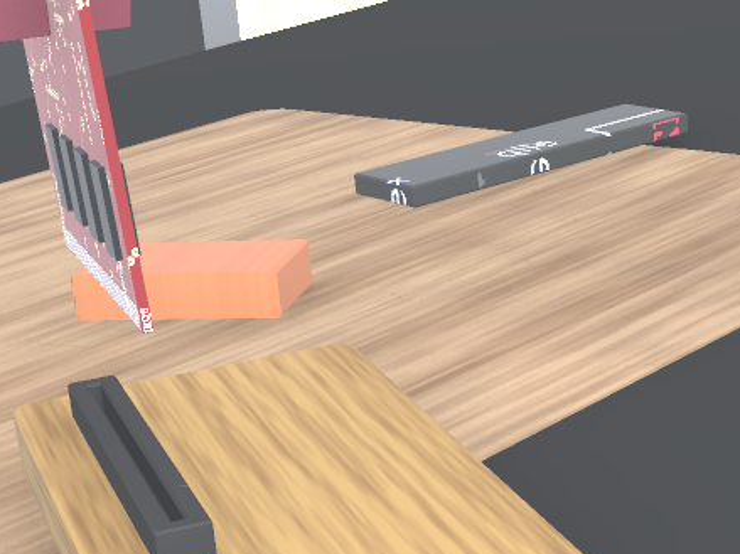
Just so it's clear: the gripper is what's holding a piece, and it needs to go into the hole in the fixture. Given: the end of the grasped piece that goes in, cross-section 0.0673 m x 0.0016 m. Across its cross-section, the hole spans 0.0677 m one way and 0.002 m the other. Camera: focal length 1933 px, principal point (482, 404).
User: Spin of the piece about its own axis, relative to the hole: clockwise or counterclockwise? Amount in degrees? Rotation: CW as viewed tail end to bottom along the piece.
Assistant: 0°

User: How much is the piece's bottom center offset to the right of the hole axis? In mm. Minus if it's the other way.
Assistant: -0.2

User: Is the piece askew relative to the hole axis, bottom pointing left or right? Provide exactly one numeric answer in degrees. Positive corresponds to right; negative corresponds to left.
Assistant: 3

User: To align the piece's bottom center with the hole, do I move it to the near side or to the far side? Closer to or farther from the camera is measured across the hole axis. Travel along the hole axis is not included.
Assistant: Near side

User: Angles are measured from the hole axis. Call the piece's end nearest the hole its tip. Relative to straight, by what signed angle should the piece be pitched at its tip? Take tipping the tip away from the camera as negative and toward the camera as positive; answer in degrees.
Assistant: -2°

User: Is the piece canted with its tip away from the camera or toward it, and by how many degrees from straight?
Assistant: Tip toward the camera, 2°
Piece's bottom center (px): (105, 285)
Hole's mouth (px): (132, 444)
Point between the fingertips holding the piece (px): (52, 29)
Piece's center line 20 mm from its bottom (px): (80, 159)
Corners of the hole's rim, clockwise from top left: (89, 386), (100, 384), (183, 515), (170, 518)
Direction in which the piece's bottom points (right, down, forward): [0.13, 0.94, 0.32]
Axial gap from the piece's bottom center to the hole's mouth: 26.0 mm
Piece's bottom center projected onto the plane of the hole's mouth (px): (130, 439)
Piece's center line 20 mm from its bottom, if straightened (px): (86, 159)
